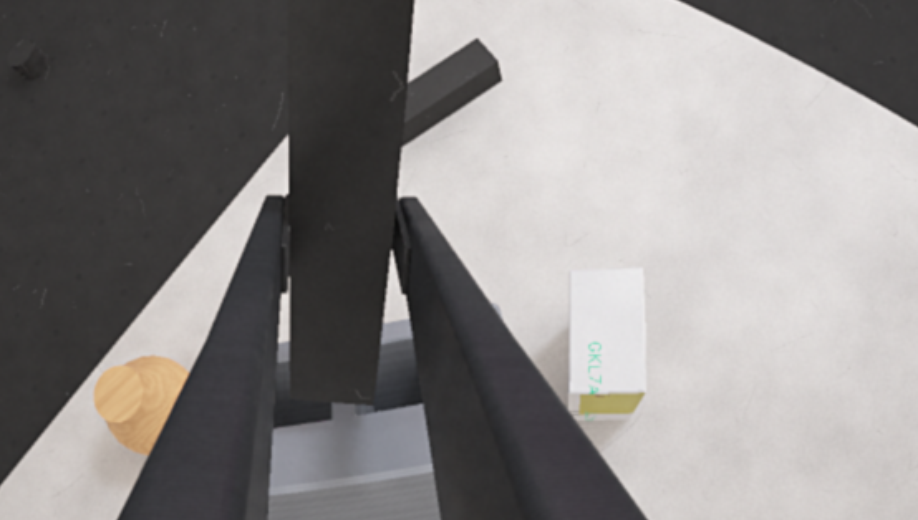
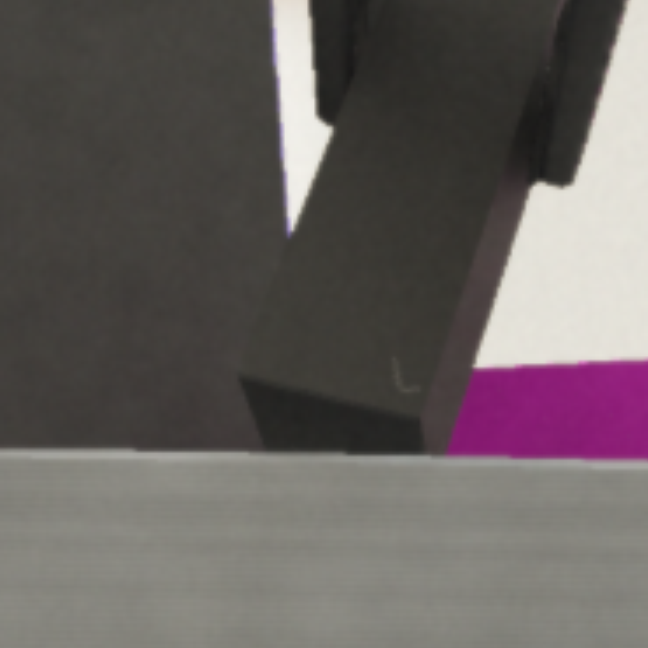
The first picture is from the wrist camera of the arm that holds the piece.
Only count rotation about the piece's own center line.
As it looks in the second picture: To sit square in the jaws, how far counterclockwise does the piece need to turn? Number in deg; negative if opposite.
-5

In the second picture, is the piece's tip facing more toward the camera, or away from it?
toward

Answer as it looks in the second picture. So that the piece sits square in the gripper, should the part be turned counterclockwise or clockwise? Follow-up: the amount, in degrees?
clockwise, 5 degrees

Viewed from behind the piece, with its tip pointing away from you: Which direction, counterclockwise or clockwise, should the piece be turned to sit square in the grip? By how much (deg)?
counterclockwise, 5 degrees
